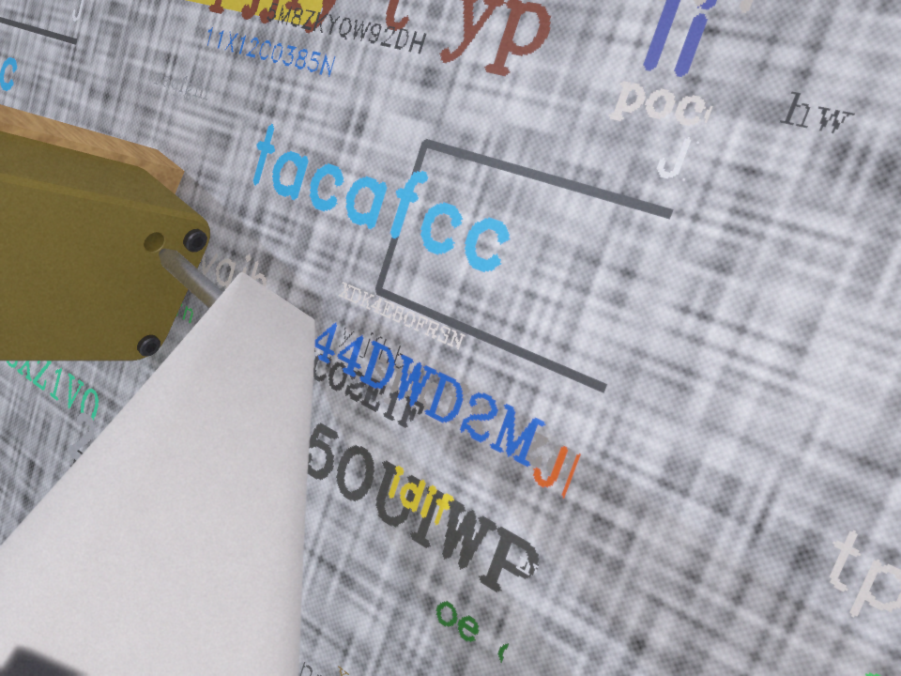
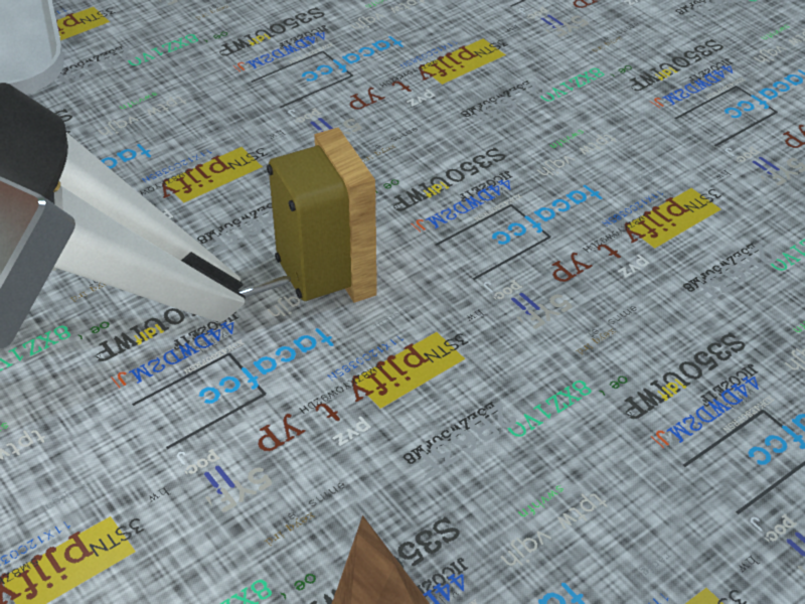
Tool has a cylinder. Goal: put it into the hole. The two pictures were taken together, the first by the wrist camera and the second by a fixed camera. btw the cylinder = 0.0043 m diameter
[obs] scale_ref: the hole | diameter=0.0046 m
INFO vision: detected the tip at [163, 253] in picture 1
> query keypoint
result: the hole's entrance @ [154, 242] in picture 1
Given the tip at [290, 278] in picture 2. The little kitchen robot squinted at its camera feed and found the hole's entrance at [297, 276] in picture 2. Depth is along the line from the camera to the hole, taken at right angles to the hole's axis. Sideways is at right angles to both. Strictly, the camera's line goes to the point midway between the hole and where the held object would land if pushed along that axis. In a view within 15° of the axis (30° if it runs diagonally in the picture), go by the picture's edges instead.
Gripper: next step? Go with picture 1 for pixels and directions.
It's lined up and straight, so push it straight in.

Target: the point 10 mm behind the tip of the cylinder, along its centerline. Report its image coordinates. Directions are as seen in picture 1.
[190, 276]

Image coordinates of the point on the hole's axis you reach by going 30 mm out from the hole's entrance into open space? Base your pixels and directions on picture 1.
[237, 316]

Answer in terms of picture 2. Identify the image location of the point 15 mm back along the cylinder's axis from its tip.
[261, 287]

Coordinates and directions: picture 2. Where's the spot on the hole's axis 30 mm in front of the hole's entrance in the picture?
[238, 295]

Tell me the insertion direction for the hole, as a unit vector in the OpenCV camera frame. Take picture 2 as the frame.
[0.90, -0.30, 0.30]

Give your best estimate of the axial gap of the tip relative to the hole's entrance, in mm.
3.6

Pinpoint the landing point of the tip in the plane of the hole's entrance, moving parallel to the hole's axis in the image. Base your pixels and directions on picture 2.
[296, 276]

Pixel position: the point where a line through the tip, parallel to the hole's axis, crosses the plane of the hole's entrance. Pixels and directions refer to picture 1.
[154, 244]

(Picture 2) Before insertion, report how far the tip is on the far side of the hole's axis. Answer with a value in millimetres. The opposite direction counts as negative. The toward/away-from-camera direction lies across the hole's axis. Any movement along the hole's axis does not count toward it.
0.5
